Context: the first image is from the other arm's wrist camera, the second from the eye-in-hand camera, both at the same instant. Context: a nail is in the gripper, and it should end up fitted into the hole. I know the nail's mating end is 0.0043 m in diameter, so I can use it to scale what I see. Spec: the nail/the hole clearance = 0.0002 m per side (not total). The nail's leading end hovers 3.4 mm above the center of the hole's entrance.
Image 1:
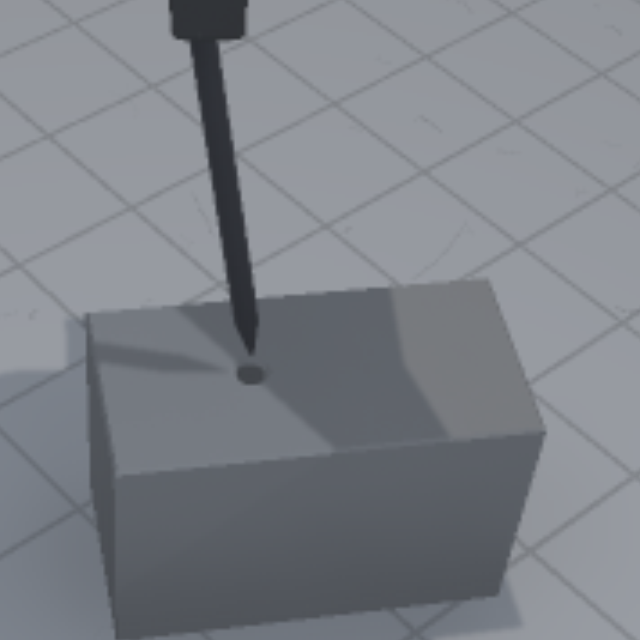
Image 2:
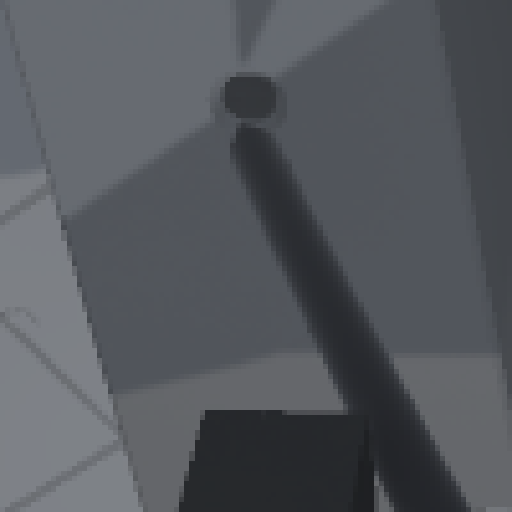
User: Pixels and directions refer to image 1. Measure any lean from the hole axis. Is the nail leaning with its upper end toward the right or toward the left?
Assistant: Its upper end is leaning toward the left.
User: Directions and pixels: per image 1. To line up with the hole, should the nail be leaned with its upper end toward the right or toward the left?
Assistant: Its upper end should be leaned toward the right.
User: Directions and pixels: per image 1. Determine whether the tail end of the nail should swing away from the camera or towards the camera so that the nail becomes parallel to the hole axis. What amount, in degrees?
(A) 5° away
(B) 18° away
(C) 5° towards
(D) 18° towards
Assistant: D
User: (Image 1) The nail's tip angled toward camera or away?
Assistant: toward
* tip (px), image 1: (251, 355)
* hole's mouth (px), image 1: (250, 370)
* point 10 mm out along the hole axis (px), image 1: (254, 327)
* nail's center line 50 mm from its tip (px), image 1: (205, 54)
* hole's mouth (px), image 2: (247, 103)
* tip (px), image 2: (241, 125)
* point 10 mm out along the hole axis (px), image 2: (228, 167)
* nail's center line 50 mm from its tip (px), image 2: (372, 392)
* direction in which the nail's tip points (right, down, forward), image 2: [-0.34, -0.27, 0.90]
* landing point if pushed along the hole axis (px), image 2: (248, 103)
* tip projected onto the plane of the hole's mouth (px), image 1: (250, 370)
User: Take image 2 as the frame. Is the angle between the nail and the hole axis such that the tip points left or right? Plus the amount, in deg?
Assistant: left, 15°
